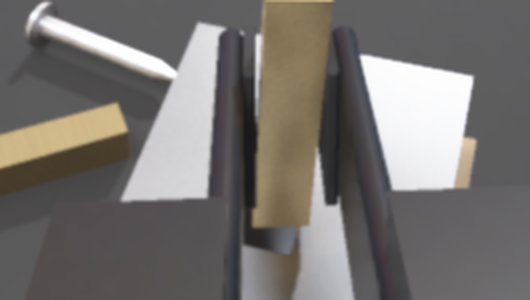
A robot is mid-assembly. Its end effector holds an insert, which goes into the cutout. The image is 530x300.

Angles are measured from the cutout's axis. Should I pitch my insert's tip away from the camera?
Yes.
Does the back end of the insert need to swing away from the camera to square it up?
No
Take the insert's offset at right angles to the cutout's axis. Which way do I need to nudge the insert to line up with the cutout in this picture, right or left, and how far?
Left, 1.7 mm
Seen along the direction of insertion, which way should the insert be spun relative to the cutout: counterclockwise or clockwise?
It should be spun clockwise.
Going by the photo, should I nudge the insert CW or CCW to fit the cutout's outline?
Nudge it 16° CW.
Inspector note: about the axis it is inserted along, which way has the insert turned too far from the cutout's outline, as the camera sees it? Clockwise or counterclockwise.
counterclockwise
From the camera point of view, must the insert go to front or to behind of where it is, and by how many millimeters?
To front, 0.6 mm
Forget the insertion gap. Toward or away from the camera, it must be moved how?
Toward the camera
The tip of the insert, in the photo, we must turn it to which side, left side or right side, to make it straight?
right
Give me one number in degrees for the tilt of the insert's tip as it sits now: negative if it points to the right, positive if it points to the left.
+2°
